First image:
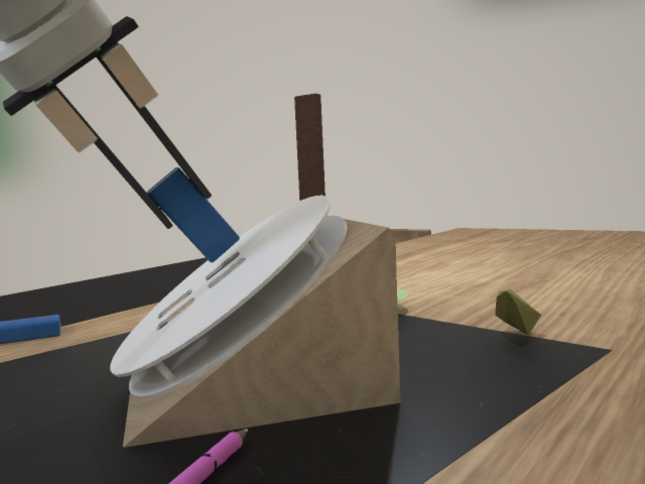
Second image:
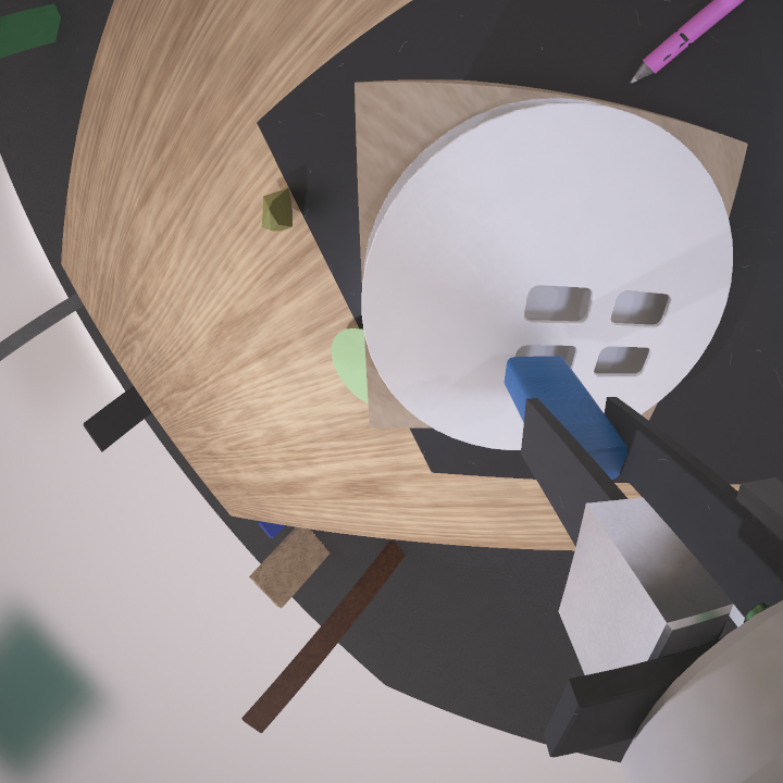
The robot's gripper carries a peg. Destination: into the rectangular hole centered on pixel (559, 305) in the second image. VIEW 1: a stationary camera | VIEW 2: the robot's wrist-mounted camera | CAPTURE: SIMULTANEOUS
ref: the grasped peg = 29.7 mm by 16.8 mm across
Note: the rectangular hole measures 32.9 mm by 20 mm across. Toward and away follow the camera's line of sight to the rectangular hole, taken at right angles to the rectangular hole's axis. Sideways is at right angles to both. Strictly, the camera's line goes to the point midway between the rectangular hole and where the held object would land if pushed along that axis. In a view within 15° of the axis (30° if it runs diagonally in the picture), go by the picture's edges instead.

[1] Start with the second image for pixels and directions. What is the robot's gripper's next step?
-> Tilt the peg's tail end 7 degrees left and 5 degrees farther from the camera, pivoting on its leading end. Move the peg 25.2 mm right and 20.7 mm closer to the camera. Then guide it straight in.
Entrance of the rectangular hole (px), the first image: (226, 272)
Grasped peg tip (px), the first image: (224, 249)
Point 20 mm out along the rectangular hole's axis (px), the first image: (209, 251)
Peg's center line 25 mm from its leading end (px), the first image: (203, 225)
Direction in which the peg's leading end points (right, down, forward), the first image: [0.58, 0.72, 0.39]
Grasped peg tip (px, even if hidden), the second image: (533, 370)
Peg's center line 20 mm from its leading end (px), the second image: (547, 393)
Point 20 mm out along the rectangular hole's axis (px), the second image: (573, 329)
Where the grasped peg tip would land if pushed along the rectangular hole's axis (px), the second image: (528, 358)
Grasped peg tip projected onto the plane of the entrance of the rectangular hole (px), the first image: (232, 258)
